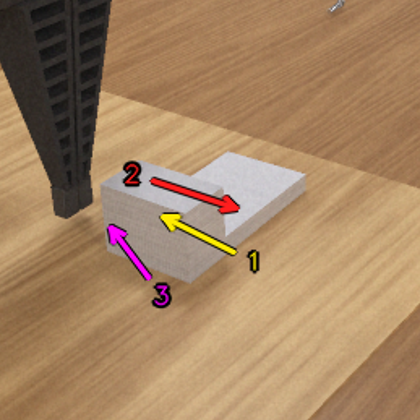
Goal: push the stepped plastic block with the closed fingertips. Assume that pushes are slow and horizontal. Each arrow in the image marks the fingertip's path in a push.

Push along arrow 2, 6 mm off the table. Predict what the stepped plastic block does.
It slides, and turns clockwise by about 40° (seen from above).
